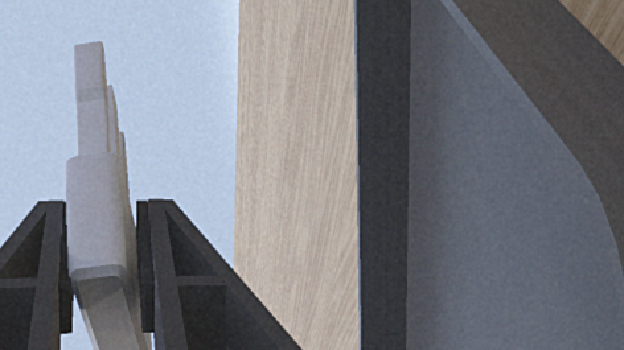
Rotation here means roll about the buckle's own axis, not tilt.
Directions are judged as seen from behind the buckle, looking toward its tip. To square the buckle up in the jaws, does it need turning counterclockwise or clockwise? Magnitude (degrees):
clockwise, 9°
